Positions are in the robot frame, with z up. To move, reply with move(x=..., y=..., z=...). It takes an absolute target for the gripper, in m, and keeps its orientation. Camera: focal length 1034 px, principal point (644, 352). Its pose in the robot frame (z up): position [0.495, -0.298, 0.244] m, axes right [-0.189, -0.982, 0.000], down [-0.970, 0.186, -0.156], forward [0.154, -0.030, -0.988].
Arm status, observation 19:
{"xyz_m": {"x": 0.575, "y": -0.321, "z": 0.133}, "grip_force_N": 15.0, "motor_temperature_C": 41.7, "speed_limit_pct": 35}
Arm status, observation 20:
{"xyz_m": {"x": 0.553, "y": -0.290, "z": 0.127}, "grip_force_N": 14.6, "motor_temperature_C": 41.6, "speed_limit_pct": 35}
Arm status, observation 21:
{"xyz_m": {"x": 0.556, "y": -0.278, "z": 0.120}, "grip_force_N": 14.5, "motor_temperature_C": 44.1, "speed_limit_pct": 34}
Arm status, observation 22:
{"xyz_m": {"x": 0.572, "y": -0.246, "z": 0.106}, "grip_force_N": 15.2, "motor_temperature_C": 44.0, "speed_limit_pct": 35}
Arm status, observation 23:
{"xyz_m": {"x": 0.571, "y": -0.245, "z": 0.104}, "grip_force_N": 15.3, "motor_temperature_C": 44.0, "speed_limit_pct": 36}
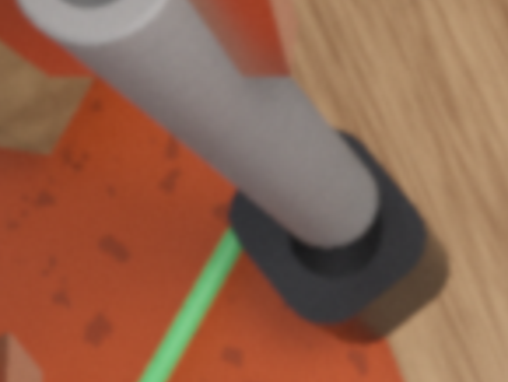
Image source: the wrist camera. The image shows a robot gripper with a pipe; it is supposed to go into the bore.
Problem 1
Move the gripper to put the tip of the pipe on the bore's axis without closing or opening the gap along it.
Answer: move(x=0.566, y=-0.244, z=0.104)
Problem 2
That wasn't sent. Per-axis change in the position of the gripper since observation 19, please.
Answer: {"x": -0.004, "y": 0.076, "z": -0.029}
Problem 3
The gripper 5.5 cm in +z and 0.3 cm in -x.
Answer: move(x=0.568, y=-0.245, z=0.159)
